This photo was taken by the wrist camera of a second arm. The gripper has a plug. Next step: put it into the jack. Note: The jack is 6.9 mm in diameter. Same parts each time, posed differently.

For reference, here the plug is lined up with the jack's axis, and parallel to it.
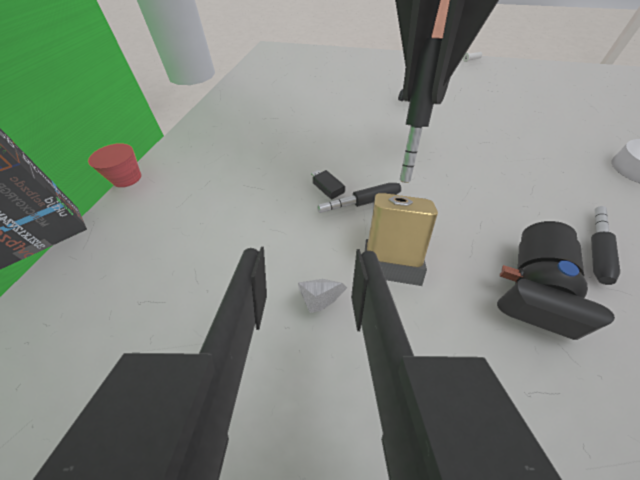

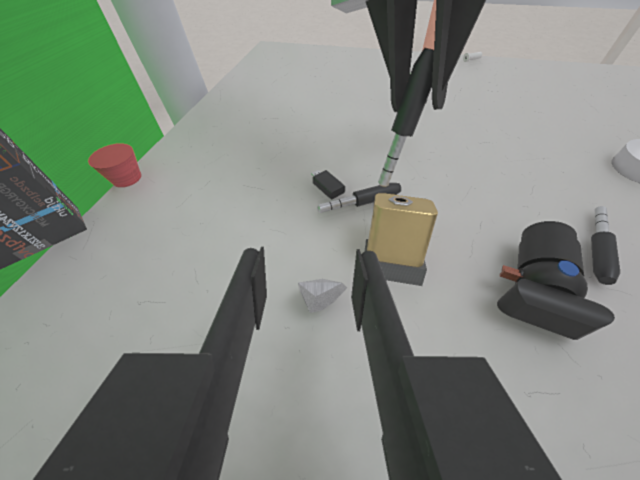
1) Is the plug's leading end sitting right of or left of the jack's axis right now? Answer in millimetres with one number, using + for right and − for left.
-12
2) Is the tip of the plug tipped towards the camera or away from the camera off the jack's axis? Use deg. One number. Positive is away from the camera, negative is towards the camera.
+4

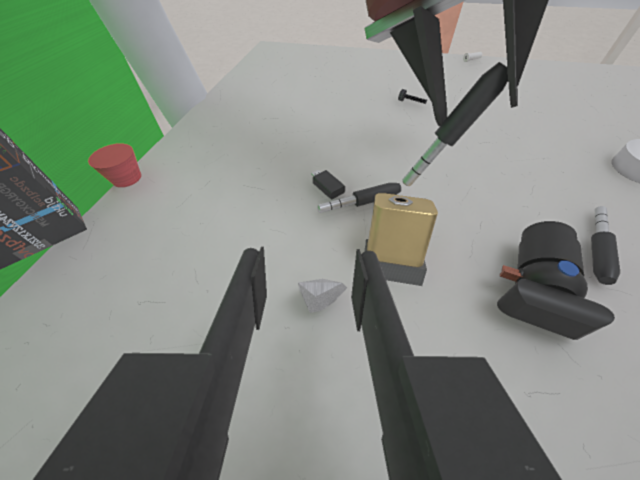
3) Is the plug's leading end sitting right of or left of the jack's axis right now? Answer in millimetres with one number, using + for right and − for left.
+1
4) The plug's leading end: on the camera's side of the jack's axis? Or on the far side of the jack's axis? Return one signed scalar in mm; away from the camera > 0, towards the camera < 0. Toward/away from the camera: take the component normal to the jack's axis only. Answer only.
+3
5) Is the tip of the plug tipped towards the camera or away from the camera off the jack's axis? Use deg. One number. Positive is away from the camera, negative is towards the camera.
+6

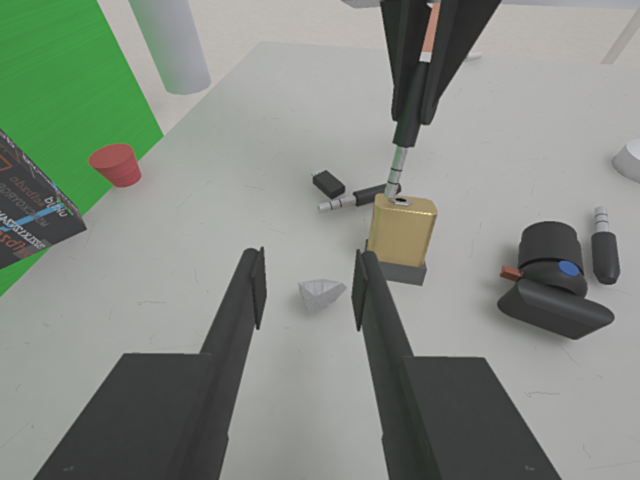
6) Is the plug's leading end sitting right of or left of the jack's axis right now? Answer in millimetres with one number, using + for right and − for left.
-7
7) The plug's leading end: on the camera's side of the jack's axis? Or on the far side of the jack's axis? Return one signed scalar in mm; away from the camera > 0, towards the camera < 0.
-4
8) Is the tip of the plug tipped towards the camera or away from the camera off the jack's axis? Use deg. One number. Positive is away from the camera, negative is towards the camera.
+1

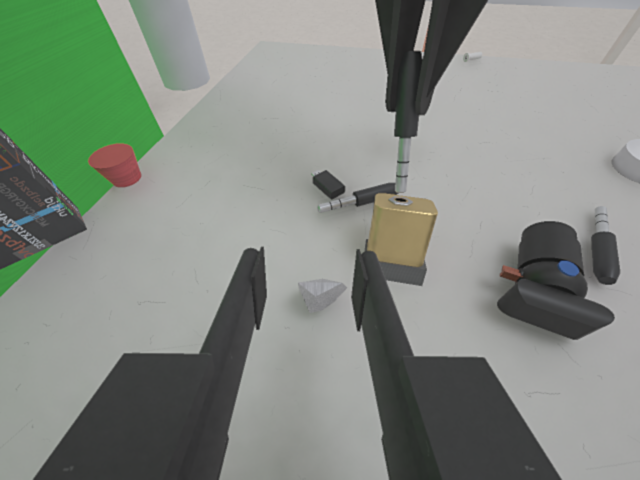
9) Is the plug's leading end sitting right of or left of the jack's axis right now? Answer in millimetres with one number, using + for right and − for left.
-1
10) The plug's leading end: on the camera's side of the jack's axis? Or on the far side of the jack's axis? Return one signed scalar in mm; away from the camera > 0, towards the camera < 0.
-4
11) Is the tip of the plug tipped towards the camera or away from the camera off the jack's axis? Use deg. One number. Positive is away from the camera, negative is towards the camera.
-1

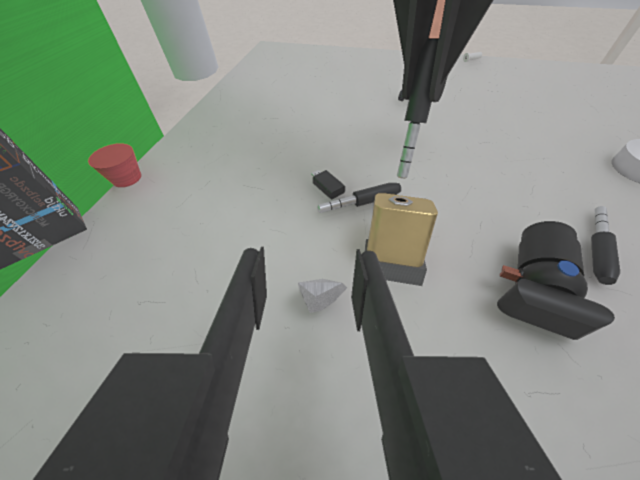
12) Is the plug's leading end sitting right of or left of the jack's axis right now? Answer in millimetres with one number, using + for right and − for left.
-2
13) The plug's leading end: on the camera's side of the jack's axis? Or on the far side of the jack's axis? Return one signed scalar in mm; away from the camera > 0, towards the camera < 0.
+3
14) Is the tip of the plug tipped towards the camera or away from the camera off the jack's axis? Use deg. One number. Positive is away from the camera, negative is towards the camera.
-6

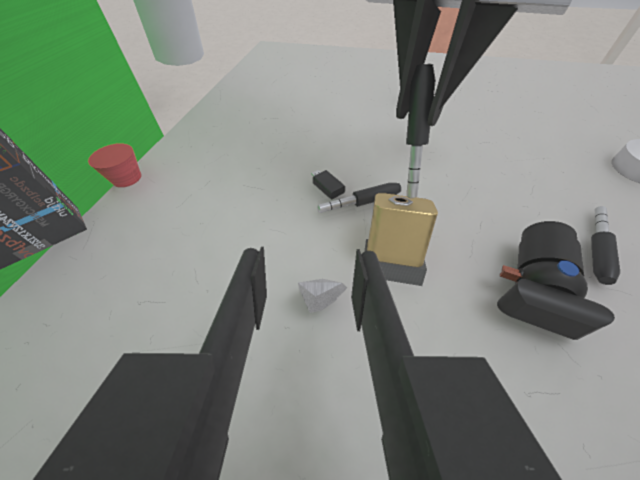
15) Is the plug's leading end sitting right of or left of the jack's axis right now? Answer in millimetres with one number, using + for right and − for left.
+6
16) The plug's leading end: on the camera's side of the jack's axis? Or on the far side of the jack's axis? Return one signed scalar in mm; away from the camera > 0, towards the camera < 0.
+3
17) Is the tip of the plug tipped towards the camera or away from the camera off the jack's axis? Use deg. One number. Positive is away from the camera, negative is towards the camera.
-2

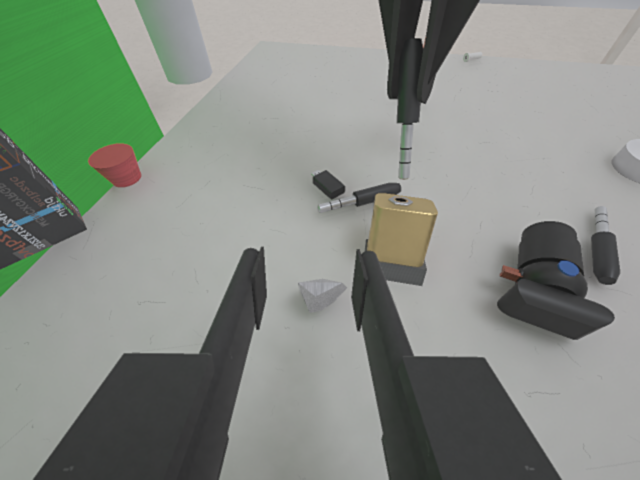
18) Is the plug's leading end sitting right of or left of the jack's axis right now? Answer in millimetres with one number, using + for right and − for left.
-1
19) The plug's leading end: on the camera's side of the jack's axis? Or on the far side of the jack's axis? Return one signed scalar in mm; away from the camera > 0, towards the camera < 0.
+3
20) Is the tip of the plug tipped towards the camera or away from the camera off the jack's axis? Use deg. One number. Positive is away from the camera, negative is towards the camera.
-2
